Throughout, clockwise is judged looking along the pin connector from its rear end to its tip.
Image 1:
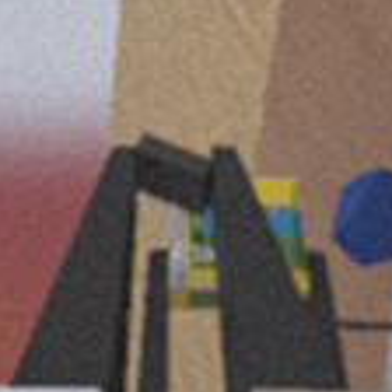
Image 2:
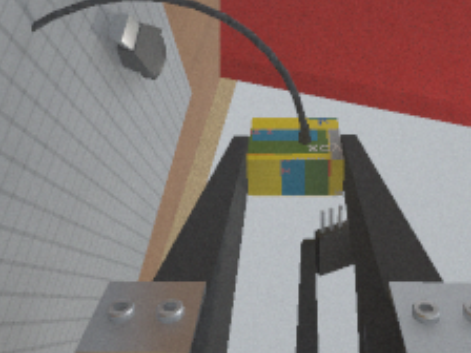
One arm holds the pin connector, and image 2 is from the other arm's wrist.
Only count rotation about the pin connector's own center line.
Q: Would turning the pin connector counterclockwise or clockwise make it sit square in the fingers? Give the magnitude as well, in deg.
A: 24 degrees counterclockwise
